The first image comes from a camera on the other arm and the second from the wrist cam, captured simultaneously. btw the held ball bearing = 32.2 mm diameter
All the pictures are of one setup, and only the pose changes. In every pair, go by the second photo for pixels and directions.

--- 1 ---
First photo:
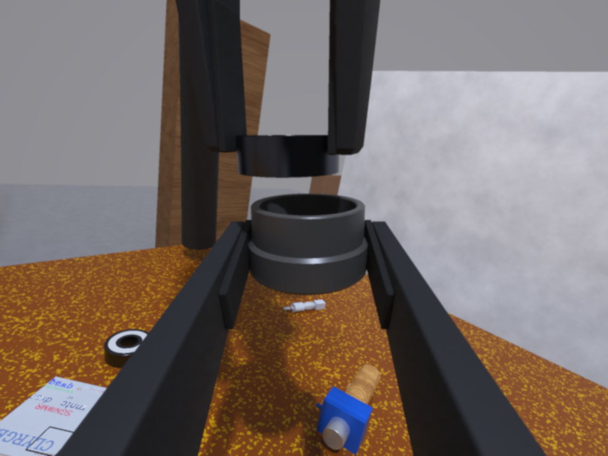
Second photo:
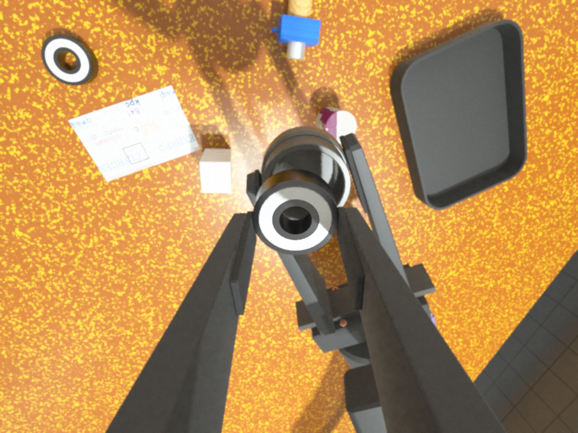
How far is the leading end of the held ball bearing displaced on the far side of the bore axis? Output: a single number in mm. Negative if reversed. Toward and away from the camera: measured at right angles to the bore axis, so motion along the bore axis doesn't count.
+3.4
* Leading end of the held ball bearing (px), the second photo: (295, 206)
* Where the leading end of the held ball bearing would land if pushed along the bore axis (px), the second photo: (295, 195)
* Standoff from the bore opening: 10.8 mm

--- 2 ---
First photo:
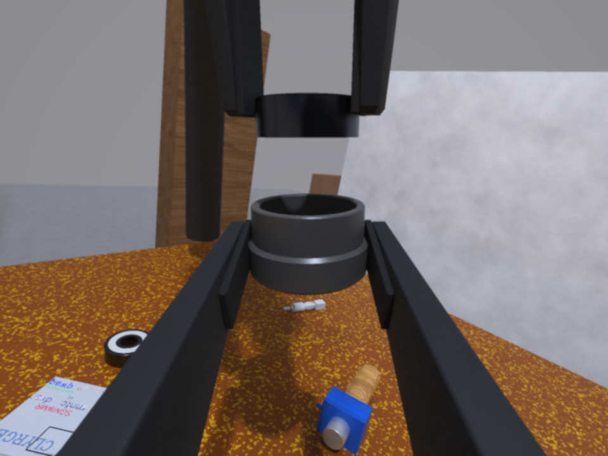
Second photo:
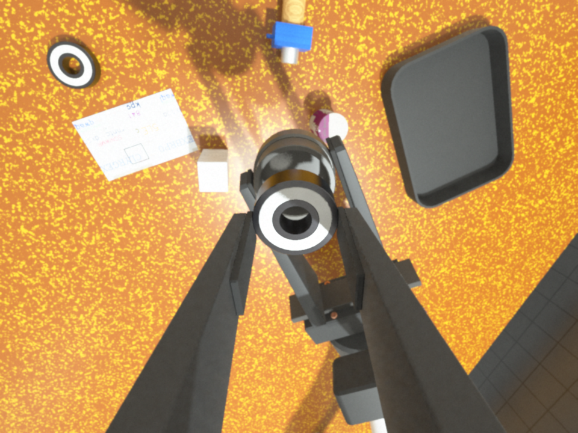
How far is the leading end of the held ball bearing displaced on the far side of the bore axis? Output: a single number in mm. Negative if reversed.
0.0
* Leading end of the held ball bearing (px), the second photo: (295, 206)
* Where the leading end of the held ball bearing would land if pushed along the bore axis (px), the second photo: (294, 185)
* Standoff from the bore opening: 21.4 mm

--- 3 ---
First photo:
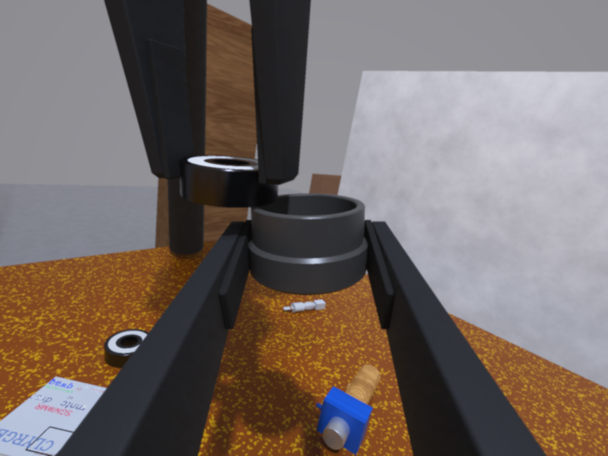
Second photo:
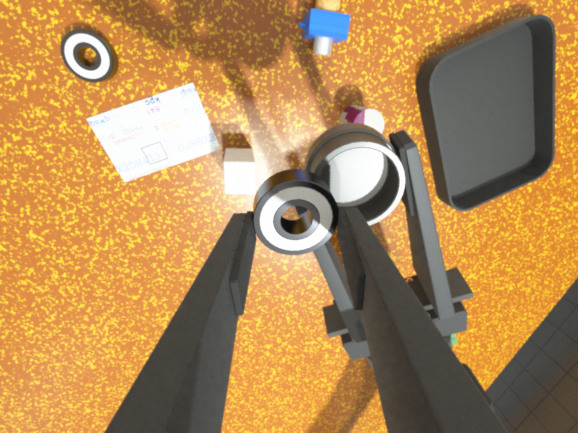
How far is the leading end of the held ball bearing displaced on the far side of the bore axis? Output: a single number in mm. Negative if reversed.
+0.5
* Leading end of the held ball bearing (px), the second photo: (293, 206)
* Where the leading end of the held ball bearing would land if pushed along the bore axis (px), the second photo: (293, 204)
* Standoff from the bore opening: 2.3 mm
